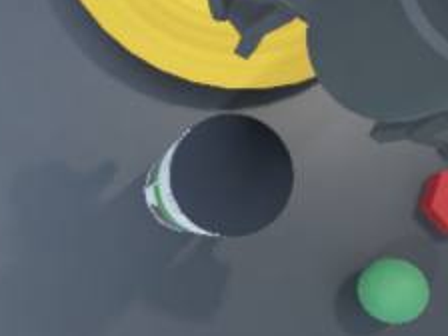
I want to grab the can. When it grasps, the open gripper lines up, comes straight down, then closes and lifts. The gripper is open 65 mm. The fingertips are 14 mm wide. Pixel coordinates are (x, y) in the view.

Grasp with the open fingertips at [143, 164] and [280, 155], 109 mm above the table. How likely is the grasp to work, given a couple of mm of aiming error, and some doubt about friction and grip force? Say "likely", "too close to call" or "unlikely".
likely
